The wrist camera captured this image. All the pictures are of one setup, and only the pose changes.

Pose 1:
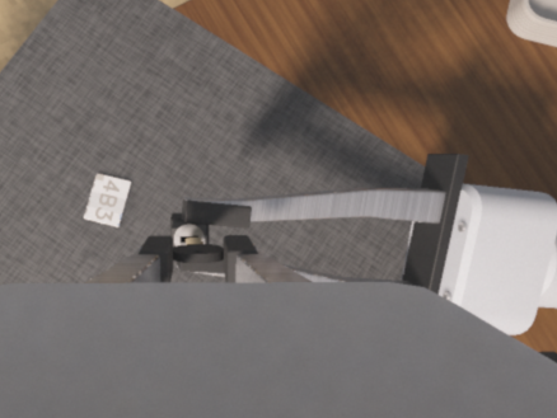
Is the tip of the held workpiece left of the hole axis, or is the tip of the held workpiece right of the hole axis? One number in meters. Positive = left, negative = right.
-0.0021
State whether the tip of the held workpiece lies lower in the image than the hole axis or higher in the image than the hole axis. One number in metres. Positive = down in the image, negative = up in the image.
0.0002
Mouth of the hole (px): (189, 239)

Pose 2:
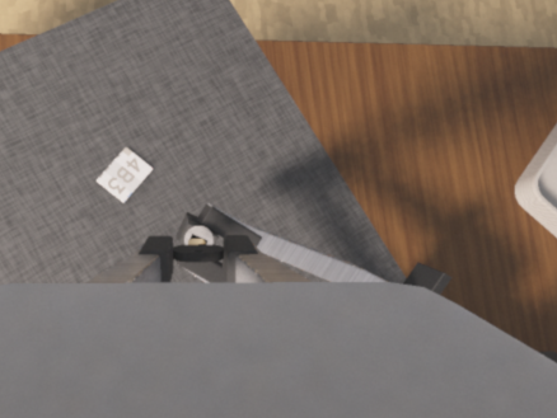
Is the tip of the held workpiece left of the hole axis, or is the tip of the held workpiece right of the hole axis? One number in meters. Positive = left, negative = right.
0.0010
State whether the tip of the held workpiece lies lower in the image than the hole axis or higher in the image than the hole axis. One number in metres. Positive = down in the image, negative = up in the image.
-0.0013
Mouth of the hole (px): (198, 240)

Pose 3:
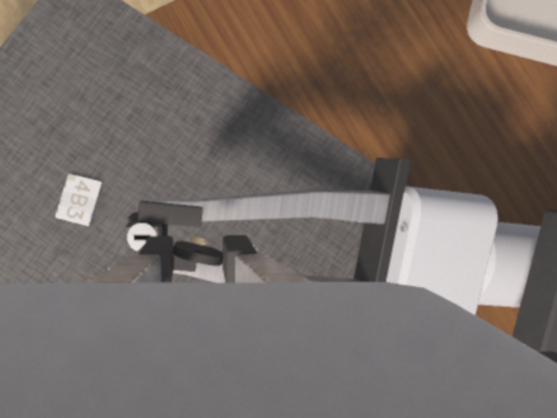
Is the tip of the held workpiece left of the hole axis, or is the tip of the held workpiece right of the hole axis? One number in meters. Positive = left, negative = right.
-0.0264
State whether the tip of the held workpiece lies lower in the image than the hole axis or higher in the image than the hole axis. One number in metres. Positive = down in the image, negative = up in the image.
-0.0010
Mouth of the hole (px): (142, 237)

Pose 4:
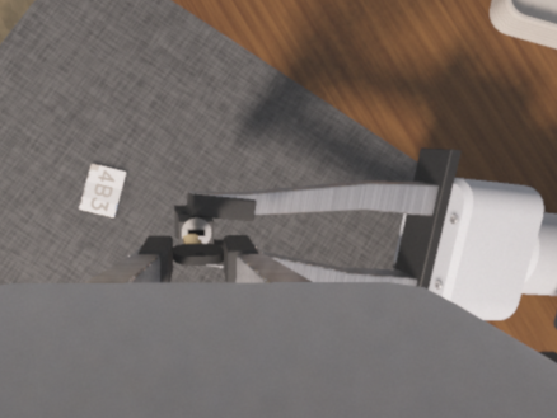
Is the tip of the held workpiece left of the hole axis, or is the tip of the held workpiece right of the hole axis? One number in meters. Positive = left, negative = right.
0.0028
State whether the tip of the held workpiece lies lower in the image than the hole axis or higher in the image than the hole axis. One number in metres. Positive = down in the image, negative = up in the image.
0.0007
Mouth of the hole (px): (196, 232)

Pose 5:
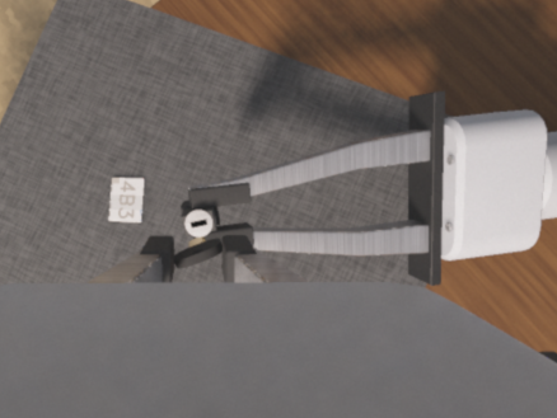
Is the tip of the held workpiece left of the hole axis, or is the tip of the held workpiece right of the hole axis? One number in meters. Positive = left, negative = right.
-0.0007
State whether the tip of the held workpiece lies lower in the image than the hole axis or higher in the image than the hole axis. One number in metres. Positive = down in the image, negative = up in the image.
0.0021
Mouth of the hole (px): (198, 223)
